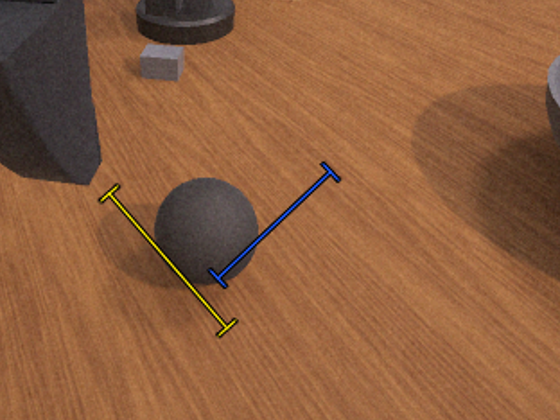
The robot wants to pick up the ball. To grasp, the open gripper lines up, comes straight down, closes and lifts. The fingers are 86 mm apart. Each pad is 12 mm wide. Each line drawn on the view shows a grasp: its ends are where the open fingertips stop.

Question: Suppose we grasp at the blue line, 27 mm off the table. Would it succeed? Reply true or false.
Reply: false
